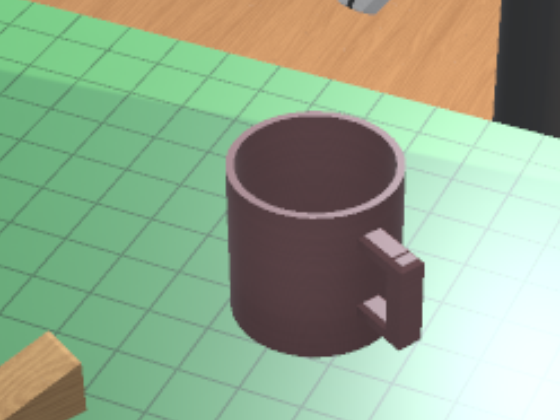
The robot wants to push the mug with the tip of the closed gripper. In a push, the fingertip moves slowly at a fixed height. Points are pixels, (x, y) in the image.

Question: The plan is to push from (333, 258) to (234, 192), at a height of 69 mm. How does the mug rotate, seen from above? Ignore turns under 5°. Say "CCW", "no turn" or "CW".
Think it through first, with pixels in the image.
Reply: In the image, it goes mostly left.
The center of mass is at (324, 251). Projected to the push's height, it's at (324, 181).
The push's line passes below the center of mass.
Pushing left, below the center of mass, turns it clockwise.
Answer: CW
